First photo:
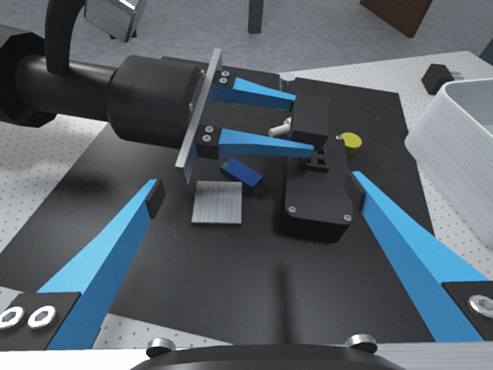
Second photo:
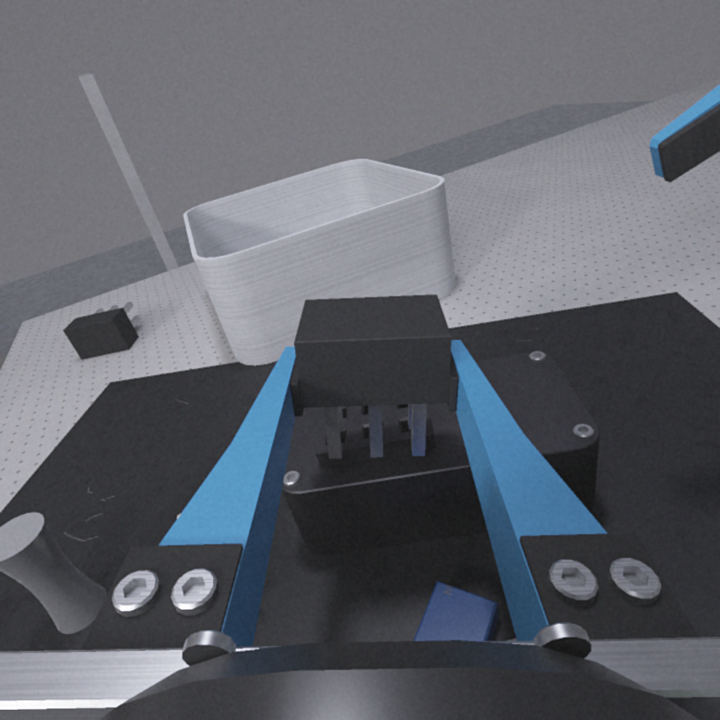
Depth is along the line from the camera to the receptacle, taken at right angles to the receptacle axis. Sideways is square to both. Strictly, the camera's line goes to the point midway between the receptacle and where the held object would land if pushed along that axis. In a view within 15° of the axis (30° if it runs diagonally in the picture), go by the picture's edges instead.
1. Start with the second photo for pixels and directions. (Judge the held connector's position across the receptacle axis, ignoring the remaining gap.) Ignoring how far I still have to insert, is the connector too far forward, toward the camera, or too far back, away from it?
It's too far forward.

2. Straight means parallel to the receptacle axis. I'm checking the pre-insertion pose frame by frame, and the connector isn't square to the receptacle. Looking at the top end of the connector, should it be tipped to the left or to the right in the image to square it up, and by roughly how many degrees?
To the left, about 10°

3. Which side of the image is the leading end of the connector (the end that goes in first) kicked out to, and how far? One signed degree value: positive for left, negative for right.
10°
